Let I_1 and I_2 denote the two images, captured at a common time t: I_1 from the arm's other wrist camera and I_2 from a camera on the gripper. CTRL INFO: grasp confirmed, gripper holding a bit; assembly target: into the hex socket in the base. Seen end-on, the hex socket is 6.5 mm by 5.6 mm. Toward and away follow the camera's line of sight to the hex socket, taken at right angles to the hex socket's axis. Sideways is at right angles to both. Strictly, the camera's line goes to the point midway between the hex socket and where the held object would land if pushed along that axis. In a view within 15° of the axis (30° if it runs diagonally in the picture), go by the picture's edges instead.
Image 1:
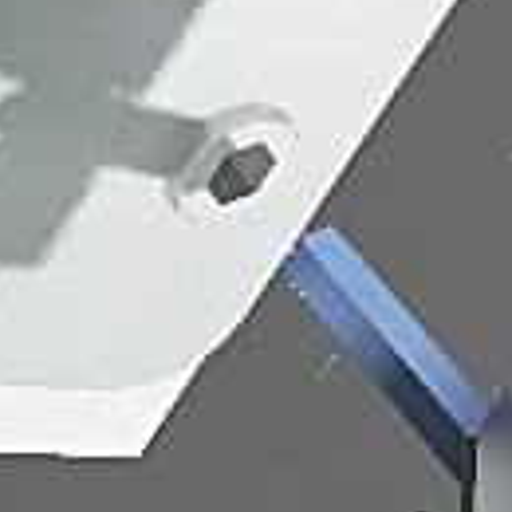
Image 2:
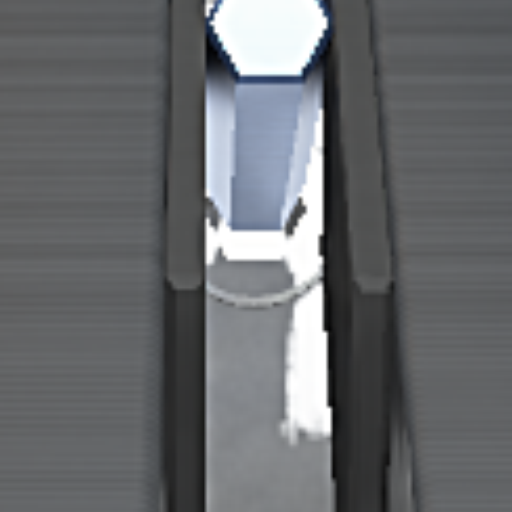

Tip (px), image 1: (310, 252)
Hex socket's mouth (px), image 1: (241, 173)
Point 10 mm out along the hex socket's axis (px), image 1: (311, 256)
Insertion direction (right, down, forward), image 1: [-0.58, -0.65, 0.48]
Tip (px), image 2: (254, 184)
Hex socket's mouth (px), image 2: (253, 208)
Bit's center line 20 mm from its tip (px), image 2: (260, 125)
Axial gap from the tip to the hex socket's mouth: 9.7 mm
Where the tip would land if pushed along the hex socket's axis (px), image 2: (252, 208)
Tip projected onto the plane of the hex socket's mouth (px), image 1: (242, 172)
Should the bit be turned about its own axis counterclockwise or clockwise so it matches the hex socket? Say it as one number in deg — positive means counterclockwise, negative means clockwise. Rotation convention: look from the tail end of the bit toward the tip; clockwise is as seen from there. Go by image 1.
0.0
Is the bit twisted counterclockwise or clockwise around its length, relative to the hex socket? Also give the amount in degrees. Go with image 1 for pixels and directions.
0.0°
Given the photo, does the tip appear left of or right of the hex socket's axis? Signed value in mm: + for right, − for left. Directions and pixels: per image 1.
+0.1
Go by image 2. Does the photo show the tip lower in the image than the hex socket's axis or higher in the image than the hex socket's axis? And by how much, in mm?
0.0 mm
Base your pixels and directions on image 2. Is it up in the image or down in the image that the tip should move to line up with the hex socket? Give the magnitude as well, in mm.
0.0 mm
